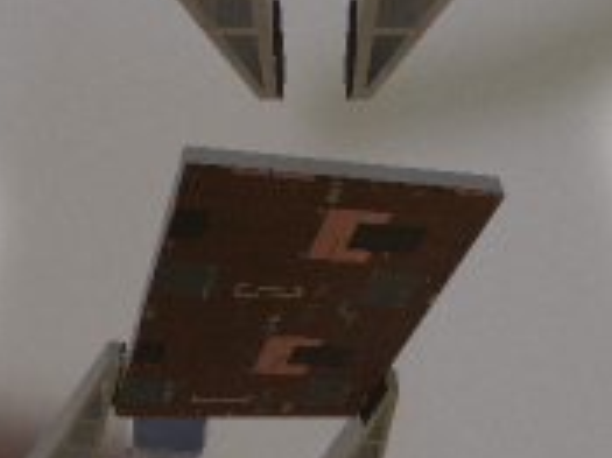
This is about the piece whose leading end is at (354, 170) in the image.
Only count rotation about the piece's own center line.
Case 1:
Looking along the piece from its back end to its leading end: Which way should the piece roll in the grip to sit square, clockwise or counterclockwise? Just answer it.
Counterclockwise

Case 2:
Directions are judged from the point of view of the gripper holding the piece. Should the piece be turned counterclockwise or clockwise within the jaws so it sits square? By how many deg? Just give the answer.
Counterclockwise, 5°

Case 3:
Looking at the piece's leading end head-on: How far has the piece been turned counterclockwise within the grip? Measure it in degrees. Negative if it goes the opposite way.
5
